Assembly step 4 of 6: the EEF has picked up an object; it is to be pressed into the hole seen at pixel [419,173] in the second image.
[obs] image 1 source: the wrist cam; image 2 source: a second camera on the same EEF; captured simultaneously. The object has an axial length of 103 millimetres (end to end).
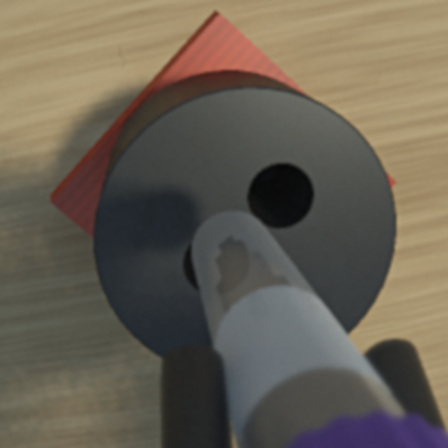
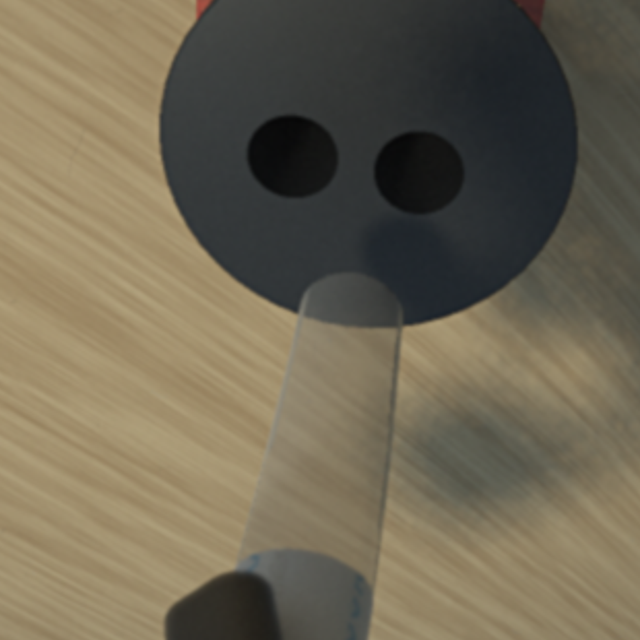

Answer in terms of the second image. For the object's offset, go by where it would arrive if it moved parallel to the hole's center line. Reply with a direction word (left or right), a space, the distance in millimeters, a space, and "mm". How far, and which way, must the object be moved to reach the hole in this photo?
right 12.8 mm
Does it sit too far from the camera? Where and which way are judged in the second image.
Yes.
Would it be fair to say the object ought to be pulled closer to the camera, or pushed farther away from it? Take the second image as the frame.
pulled
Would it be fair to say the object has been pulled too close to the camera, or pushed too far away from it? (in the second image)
pushed
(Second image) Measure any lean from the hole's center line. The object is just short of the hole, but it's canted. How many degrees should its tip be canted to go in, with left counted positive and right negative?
+4.5°
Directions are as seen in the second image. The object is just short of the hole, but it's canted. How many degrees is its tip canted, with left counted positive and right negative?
-4.5°
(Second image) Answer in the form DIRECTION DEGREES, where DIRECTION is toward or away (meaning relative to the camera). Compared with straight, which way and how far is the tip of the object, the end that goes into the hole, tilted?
toward 2.5
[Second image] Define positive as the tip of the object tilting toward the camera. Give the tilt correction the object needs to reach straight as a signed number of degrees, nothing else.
-2.5
